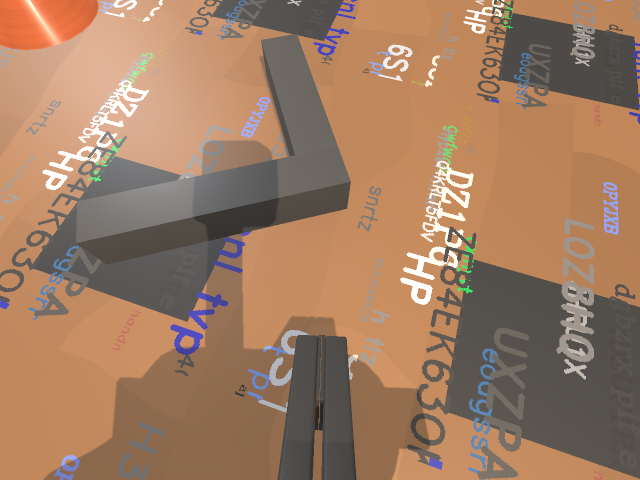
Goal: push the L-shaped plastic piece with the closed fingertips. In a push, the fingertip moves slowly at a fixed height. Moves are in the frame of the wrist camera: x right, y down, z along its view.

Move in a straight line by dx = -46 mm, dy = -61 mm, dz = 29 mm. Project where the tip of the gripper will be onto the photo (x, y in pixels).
(218, 193)

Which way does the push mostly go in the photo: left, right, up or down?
up

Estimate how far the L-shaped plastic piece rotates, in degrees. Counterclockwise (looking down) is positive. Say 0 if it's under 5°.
-16

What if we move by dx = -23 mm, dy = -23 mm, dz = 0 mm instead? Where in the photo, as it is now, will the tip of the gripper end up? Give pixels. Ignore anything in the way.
(258, 286)

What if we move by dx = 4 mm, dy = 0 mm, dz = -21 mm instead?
(334, 369)
